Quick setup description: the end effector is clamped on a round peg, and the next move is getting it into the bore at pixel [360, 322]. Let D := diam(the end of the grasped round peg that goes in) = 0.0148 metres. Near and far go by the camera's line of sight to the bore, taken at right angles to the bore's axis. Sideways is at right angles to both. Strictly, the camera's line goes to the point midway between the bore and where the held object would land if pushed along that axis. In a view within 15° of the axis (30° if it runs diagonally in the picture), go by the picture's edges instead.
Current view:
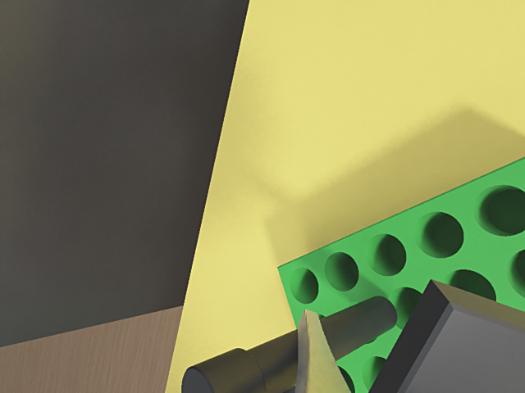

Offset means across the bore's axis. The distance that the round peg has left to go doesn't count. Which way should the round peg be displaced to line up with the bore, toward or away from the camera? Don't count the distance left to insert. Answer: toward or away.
away

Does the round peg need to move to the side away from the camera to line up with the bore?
Yes

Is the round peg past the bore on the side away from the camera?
No

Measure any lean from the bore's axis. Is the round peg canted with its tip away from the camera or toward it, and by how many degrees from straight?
Tip toward the camera, 6.7°
